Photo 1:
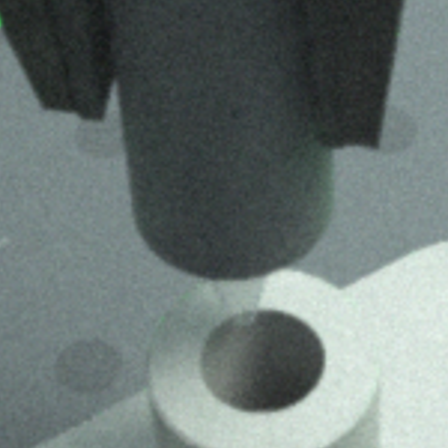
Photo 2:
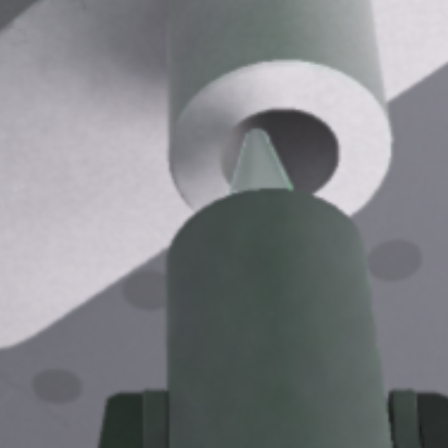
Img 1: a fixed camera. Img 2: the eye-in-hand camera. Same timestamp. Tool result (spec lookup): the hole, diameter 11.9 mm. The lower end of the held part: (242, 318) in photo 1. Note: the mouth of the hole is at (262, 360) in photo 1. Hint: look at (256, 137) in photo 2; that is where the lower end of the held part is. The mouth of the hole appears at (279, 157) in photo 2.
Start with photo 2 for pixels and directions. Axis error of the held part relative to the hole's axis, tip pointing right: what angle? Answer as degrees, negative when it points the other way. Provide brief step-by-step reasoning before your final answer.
Tip at (256, 137)
30 mm back along its center line: (272, 362)
If it were straight, that would be at (269, 362)
The difference has a component of 2.8 px right
At about 11.89 px/mm, that's 2.8 / 11.89 = 0.2 mm
Its back end leans asin(0.2 / 30) = 0° that way
So: 0
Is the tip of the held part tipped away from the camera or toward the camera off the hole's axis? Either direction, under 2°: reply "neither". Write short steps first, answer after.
If it were straight, the held part would be seen about 38° from end-on
It's seen about 38° from end-on
Its back end leans 38 - 38 = 0°
So: neither
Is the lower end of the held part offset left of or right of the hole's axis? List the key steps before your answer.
Tip at (256, 137), hole at (279, 157)
Gap along the axis ≈ 1.4 mm
Pushed straight in, it lands at (255, 128)
Its miss has a component of 21.9 px left
Scale that way ≈ 10.28 px/mm
Offset = 21.9 / 10.28 = 2.1 mm
So: left
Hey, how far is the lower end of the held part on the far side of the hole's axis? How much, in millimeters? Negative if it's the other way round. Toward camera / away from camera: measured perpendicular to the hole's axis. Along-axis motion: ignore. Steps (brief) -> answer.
Photo 2: tip at (256, 137), hole at (279, 157)
Photo 1: tip at (242, 318), hole at (262, 360)
Let g be the gap along the axis, d the offset away from photo 2's camera, and s the offset to the right in photo 2
s ≈ -2.1 mm
In photo 2 it looks -2.1 mm out along the axis: 0.63 g + 0.78 d + 0.01 s = -2.1
In photo 1 it looks 4.1 mm out along the axis: 0.56 g - 0.82 d - 0.12 s = 4.1
Solving: g = 1.4 mm, d = -3.8 mm
So: -3.8
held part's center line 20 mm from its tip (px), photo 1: (232, 186)
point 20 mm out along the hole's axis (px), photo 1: (252, 231)
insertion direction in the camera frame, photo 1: [0.01, 0.62, 0.78]
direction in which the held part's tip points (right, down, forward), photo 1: [0.00, 0.62, 0.78]
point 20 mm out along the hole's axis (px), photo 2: (290, 299)
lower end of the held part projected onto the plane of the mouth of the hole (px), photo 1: (243, 326)
